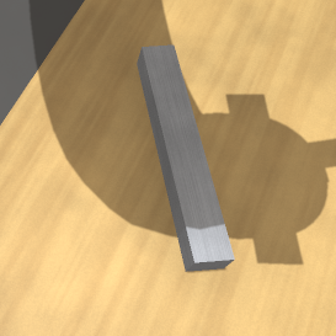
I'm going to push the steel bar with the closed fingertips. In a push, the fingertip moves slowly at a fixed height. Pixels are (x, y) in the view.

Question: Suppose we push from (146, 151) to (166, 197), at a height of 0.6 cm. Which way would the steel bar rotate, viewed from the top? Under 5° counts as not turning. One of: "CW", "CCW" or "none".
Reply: none
